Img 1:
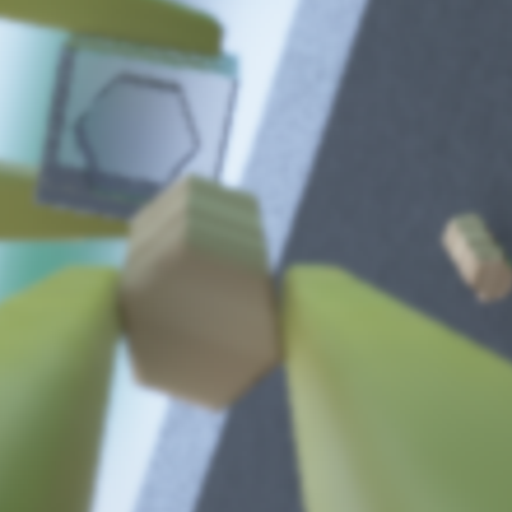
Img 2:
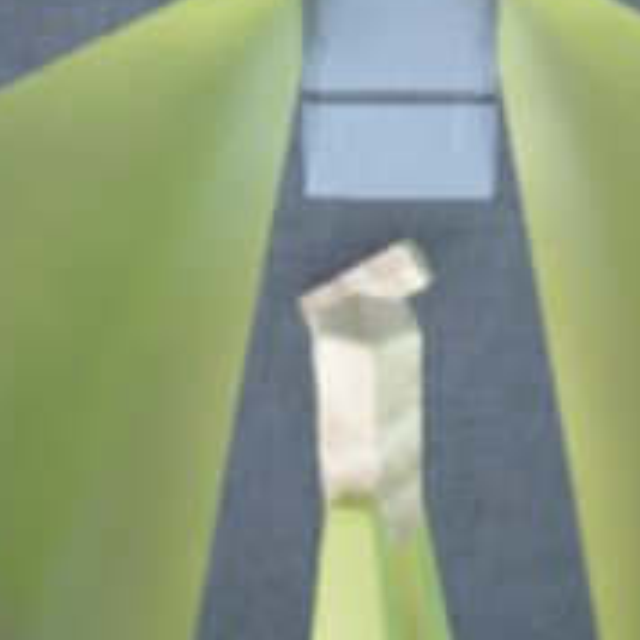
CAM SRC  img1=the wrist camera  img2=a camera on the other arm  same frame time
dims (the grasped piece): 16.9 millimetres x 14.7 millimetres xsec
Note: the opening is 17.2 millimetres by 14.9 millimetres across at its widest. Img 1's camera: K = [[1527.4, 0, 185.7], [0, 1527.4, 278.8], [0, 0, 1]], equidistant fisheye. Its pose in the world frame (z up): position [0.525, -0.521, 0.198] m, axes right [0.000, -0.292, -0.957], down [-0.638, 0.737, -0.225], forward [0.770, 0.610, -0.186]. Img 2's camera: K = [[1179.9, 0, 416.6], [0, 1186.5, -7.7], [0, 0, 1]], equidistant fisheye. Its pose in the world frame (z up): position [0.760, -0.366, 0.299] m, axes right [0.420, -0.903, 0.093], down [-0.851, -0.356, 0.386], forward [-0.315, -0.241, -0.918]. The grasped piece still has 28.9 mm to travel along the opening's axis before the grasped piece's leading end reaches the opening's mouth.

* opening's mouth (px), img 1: x=135, y=141
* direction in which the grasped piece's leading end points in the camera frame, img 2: [-0.01, -0.97, -0.26]
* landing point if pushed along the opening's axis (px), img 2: x=364, y=130
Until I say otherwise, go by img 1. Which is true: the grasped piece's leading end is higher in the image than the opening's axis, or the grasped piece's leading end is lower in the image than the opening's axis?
lower
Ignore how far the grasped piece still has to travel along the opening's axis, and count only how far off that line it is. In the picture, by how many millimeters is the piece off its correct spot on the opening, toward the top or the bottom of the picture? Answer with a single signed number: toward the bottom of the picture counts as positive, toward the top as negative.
+6.7 mm
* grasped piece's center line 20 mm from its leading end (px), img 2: x=368, y=429
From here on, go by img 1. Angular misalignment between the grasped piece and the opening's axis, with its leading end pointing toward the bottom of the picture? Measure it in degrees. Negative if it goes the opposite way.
1
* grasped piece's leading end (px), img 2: x=365, y=317
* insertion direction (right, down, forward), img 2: [0.01, -0.97, -0.24]
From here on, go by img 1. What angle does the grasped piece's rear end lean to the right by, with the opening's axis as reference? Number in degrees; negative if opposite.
1
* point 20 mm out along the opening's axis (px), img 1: x=125, y=169
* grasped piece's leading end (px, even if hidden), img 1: x=202, y=240
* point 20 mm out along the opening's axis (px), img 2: x=398, y=299
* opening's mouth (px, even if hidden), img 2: x=399, y=160
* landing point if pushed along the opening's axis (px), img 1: x=206, y=190
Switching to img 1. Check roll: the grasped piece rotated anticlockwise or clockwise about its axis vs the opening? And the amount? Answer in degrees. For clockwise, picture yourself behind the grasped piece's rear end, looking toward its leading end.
8° clockwise
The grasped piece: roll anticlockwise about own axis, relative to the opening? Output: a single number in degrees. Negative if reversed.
-8
